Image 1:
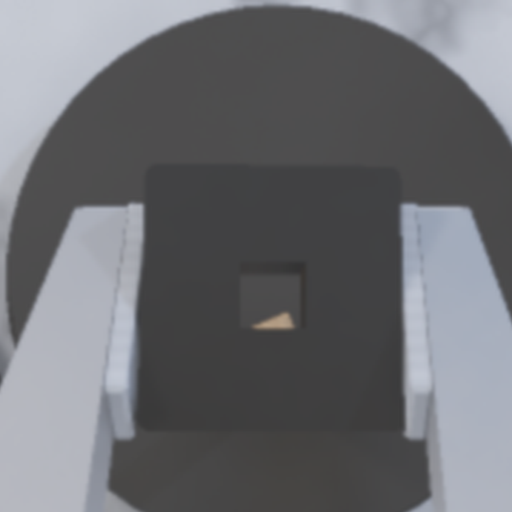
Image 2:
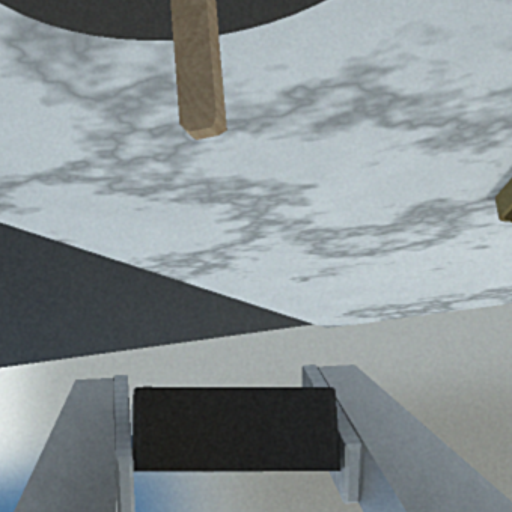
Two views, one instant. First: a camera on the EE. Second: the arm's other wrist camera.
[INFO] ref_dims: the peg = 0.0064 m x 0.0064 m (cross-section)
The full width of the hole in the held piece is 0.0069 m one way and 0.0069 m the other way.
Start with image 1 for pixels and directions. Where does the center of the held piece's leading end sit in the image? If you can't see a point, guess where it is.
[269, 305]

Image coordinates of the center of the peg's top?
[275, 340]

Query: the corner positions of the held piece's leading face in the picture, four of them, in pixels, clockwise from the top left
[151, 184], [388, 186], [393, 432], [143, 431]

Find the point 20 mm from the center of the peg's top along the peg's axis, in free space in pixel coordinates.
[273, 326]

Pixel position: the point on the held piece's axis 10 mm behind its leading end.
[272, 295]

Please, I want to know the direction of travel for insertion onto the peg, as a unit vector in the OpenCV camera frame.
[0.00, 0.27, 0.96]

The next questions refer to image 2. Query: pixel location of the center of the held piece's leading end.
[224, 395]

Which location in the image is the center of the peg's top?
[204, 133]

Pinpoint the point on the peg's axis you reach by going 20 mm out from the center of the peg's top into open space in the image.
[213, 249]

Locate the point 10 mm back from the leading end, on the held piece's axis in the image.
[226, 464]

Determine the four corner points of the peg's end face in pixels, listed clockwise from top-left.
[188, 131], [212, 127], [219, 135], [196, 140]

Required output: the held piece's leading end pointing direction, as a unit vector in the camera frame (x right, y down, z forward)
[0.00, -0.96, 0.29]

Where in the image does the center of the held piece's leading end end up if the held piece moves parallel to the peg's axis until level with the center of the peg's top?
[203, 134]

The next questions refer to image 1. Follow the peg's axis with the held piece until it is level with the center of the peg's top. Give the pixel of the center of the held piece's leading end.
[276, 338]

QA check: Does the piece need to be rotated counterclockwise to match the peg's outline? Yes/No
Yes

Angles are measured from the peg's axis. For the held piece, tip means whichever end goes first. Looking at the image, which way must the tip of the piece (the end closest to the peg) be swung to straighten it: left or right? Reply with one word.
right

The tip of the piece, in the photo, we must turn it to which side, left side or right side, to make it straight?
right

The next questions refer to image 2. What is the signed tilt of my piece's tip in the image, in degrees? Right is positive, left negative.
3°

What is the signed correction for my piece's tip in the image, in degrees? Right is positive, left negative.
-3°

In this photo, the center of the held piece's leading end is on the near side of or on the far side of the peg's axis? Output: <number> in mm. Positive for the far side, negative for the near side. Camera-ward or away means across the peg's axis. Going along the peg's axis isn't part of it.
0.2
